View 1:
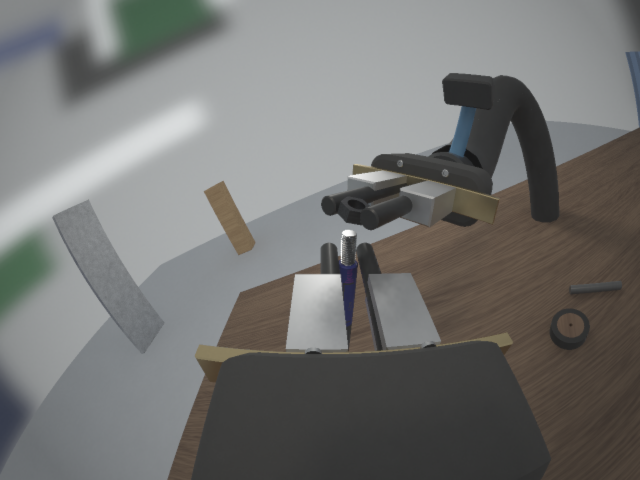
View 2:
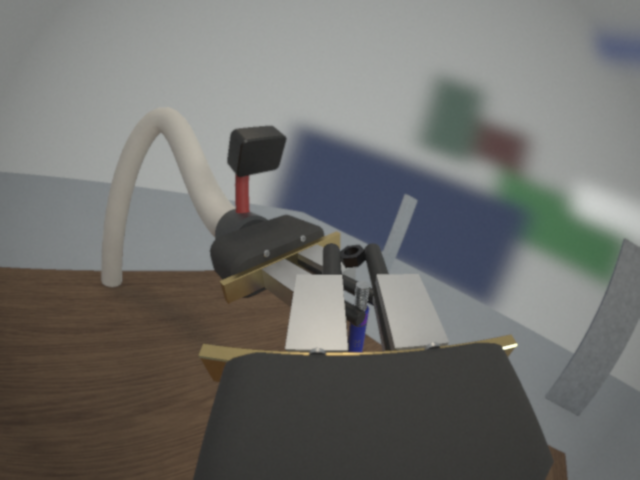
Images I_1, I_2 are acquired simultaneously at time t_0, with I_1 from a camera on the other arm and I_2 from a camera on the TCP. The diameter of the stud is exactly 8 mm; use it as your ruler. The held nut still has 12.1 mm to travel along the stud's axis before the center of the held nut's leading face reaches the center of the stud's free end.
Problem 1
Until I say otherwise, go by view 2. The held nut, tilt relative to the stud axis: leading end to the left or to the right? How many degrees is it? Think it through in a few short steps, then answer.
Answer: Leading end at (354, 261)
10 mm back along its center line: (350, 246)
If it were straight, that would be at (355, 245)
The difference has a component of 5.0 px to the left
At about 1.86 px/mm, that's 5.0 / 1.86 = 2.7 mm
Its back end leans asin(2.7 / 10) = 16° that way, so its leading end points to the right
Answer: 16° right

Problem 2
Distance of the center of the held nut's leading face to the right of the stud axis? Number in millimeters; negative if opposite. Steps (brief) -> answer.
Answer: Leading end at (354, 261), stud at (362, 284)
Gap along the axis ≈ 12.1 mm
Pushed straight on, it lands at (352, 279)
Its miss has a component of 10.8 px to the left
Scale that way ≈ 1.74 px/mm
Offset = 10.8 / 1.74 = 6.2 mm
Answer: -6.2

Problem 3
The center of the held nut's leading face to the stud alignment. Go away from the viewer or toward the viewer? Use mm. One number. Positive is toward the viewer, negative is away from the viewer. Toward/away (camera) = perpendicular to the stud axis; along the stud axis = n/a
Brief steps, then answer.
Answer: View 2: leading end at (354, 261), stud at (362, 284)
View 1: leading end at (352, 216), stud at (349, 233)
Let g be the gap along the axis, d the offset away from view 2's camera, and s the offset to the right in view 2
s ≈ -6.2 mm
In view 2 it looks 12.3 mm out along the axis: 0.8 g + 0.59 d + 0.02 s = 12.3
In view 1 it looks 7.7 mm out along the axis: 0.91 g - 0.29 d + 0.31 s = 7.7
Solving: g = 12.1 mm, d = 4.7 mm
Answer: 4.7
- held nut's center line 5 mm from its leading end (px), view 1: (355, 207)
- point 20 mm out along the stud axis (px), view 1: (351, 195)
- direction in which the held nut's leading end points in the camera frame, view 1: [-0.19, 0.77, 0.61]
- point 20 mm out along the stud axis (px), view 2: (366, 253)
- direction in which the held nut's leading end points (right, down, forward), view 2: [0.28, 0.86, 0.43]
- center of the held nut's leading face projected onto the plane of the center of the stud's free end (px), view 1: (351, 239)

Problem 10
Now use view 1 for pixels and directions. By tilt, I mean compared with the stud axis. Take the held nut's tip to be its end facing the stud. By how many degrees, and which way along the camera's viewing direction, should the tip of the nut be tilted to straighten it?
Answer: 10° toward the camera

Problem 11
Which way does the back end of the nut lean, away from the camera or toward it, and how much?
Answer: Toward the camera, 10 degrees.
